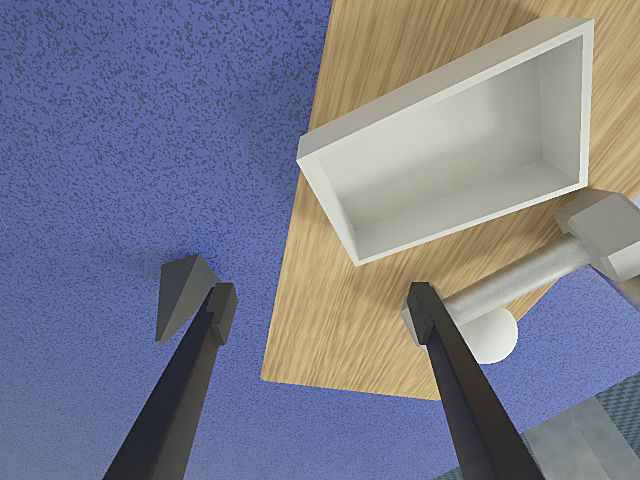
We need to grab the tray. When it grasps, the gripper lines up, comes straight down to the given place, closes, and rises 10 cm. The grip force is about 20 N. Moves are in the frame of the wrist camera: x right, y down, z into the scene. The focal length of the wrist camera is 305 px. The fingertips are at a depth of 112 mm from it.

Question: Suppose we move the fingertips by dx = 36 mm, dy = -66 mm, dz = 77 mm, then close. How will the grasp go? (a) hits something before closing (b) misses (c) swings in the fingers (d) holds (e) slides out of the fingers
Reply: a

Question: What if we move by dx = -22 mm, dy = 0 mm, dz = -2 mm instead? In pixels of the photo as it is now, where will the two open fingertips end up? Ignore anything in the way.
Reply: (174, 293) and (348, 292)

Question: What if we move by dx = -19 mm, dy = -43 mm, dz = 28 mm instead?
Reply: (211, 188) and (349, 188)

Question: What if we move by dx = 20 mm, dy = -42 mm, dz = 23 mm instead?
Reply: (295, 188) and (438, 187)

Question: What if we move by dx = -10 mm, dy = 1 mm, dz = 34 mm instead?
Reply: (235, 282) and (366, 281)

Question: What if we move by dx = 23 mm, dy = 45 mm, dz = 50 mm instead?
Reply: (305, 361) and (424, 361)

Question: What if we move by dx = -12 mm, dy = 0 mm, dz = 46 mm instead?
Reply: (237, 277) and (360, 276)

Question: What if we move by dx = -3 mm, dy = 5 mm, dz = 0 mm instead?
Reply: (228, 306) and (400, 306)

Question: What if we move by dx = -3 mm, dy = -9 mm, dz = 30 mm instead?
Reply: (248, 260) and (383, 260)
